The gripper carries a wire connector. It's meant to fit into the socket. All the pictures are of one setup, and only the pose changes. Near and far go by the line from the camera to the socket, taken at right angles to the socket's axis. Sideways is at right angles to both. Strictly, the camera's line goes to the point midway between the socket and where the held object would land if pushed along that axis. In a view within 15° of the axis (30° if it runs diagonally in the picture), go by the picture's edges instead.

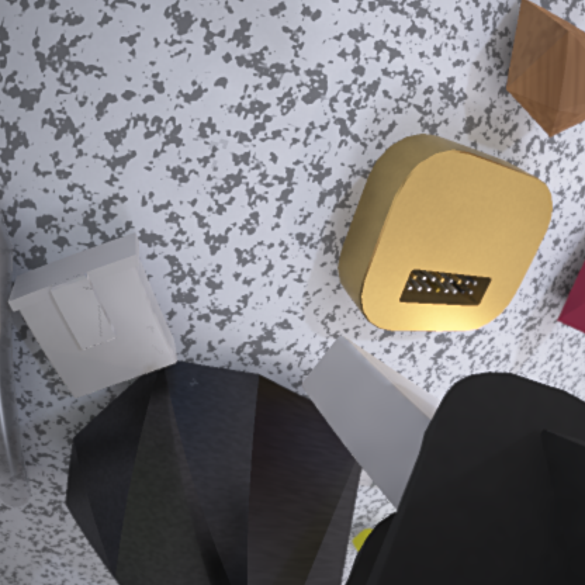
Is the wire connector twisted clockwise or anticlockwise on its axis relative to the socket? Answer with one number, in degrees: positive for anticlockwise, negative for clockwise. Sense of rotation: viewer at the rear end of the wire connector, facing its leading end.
-29
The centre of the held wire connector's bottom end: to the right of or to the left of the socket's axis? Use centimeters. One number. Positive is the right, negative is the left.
-1.91
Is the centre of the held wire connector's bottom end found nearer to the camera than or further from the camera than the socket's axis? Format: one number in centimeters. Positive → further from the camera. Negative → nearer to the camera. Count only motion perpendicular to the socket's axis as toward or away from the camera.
-2.76
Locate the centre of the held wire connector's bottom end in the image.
[383, 397]
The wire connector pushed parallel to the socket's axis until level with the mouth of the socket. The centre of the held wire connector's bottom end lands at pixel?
[303, 275]

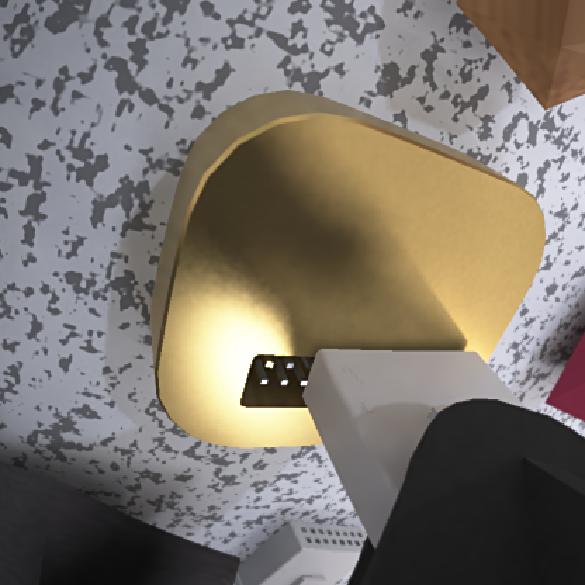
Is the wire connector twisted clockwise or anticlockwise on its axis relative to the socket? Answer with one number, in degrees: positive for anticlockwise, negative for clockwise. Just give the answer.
3
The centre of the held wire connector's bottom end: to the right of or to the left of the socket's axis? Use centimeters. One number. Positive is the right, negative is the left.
0.64
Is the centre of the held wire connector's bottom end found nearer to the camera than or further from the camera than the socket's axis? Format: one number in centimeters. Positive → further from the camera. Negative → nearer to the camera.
0.31
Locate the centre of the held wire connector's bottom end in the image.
[395, 373]
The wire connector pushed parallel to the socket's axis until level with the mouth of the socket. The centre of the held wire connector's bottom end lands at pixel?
[393, 370]

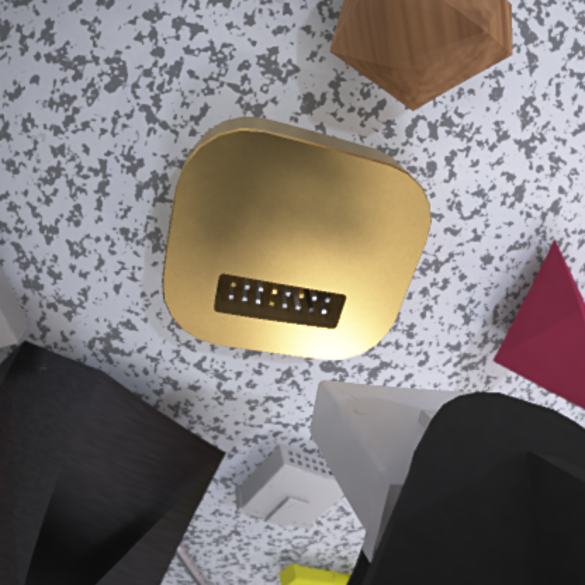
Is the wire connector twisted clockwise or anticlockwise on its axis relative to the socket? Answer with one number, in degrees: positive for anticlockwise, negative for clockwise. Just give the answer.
-1
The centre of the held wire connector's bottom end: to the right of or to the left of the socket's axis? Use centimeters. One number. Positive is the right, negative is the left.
1.23
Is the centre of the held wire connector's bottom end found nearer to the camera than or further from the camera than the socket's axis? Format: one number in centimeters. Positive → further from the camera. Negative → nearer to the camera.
0.24
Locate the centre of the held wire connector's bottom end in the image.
[397, 412]
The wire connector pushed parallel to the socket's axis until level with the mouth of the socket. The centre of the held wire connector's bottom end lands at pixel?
[349, 296]

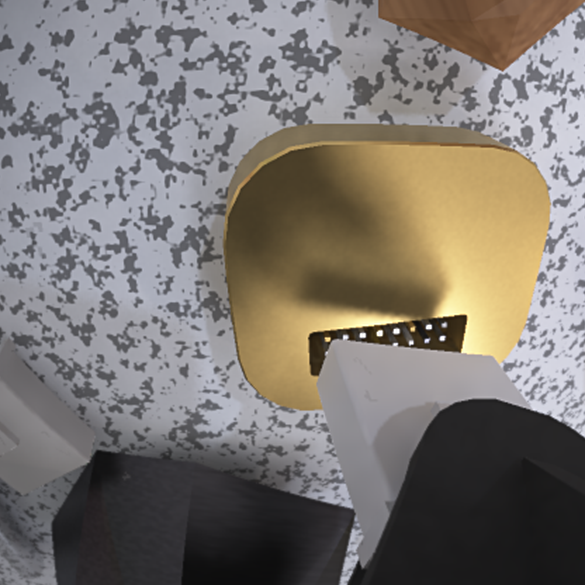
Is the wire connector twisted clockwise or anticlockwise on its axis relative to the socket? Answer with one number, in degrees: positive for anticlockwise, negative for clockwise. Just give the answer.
-17
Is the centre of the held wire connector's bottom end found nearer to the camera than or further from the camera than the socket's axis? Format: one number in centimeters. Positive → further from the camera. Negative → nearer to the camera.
-0.22
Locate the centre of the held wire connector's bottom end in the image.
[410, 370]
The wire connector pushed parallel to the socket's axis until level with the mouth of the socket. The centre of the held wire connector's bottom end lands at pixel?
[390, 332]

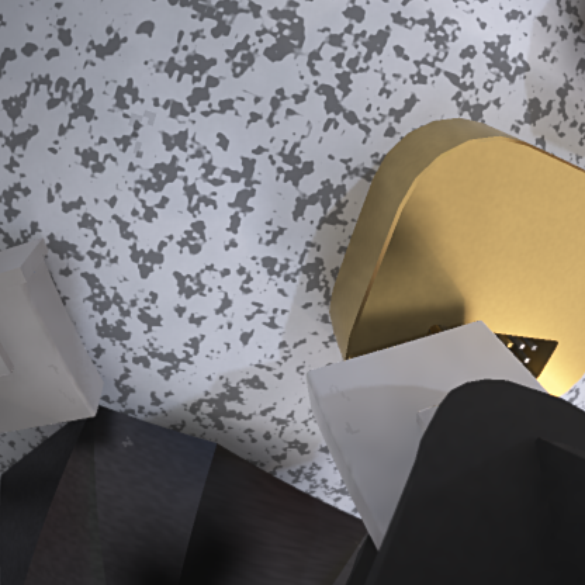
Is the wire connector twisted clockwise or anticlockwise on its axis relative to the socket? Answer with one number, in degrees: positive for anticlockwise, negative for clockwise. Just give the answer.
22
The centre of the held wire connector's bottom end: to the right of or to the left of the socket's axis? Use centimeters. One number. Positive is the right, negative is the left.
-1.08
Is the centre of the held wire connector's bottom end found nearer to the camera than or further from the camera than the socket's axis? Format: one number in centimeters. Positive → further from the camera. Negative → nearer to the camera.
-1.10
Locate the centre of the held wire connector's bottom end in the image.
[398, 365]
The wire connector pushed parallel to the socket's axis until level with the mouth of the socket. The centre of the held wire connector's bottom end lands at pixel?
[391, 350]

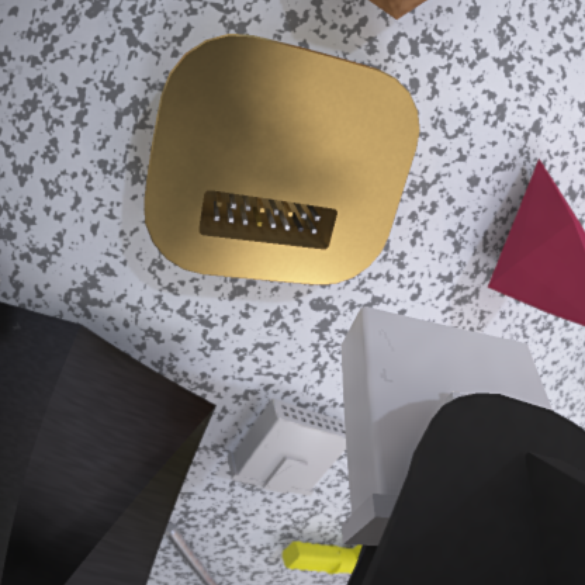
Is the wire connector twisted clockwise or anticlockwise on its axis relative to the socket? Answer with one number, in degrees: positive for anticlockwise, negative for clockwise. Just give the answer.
-4
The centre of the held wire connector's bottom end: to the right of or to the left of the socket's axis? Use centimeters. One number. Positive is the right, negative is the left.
1.46
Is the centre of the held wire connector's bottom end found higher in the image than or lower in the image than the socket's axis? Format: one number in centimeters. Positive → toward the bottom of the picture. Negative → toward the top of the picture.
0.63
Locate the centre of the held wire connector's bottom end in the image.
[439, 345]
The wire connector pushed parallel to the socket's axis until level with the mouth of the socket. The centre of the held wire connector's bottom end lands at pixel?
[354, 236]

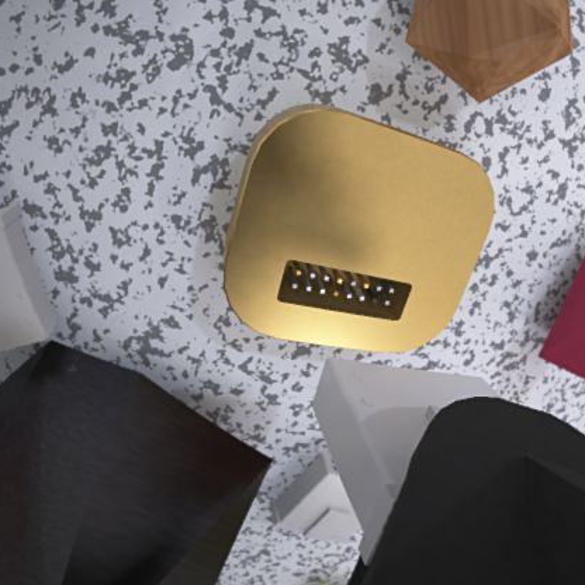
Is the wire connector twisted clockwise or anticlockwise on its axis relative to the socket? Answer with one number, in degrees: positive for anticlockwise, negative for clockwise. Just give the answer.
-2
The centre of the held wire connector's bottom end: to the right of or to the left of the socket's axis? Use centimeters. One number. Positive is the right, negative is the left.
0.02
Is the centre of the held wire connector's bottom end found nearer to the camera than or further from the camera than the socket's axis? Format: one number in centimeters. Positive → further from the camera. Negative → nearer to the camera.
0.20
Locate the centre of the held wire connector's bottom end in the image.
[402, 392]
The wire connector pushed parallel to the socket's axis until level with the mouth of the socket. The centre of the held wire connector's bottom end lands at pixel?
[352, 301]

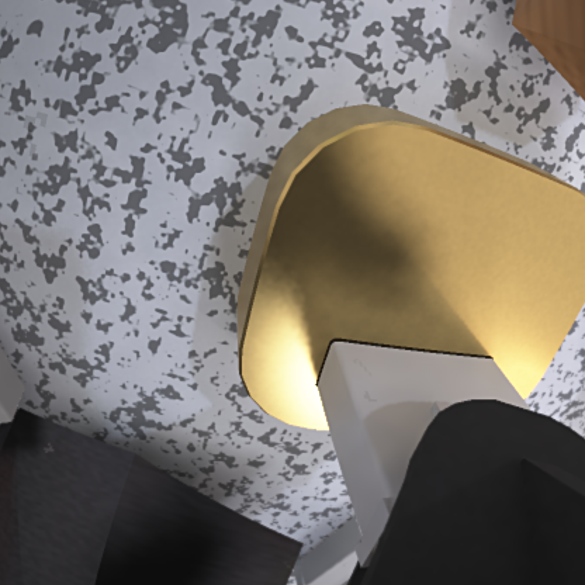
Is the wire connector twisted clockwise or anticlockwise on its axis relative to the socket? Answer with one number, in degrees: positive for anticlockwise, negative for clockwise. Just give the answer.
0
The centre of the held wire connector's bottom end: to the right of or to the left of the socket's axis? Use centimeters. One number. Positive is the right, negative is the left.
0.00
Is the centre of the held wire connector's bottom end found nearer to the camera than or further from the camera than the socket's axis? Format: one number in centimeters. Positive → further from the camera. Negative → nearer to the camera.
0.00
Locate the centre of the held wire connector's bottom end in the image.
[410, 373]
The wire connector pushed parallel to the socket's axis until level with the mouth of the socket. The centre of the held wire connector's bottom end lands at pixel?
[410, 373]
